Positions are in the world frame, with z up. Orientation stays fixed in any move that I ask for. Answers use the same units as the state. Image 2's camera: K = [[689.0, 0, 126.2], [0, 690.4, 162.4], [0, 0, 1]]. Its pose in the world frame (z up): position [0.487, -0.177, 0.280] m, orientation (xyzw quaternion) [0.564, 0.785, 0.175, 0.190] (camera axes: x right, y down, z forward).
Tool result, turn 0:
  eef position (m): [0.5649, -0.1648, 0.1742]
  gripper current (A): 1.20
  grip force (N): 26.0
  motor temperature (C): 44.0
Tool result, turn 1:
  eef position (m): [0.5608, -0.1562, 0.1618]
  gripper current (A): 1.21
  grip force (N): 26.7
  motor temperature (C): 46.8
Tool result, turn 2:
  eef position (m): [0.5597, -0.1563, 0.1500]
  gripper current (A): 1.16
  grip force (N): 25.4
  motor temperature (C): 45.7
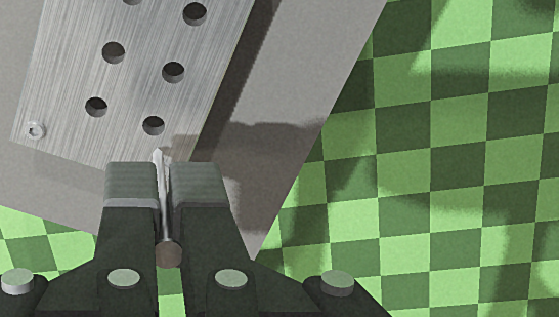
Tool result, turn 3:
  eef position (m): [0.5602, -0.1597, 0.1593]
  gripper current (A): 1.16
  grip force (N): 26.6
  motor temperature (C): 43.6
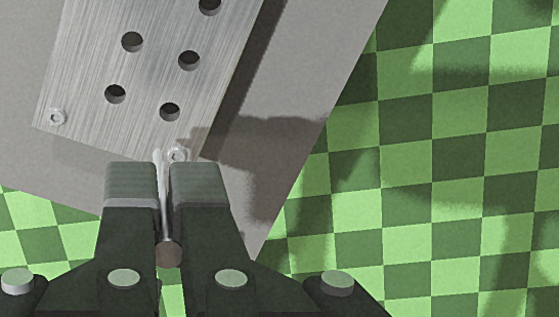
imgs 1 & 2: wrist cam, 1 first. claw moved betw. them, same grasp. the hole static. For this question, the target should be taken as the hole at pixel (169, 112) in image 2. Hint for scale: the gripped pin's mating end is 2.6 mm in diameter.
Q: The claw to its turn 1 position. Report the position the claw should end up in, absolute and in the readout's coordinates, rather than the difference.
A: [0.5608, -0.1562, 0.1618]
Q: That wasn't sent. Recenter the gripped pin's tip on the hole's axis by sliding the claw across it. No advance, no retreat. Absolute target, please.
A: [0.5544, -0.1589, 0.1593]
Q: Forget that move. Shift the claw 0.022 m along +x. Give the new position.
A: [0.5822, -0.1597, 0.1593]
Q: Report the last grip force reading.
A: 26.6 N
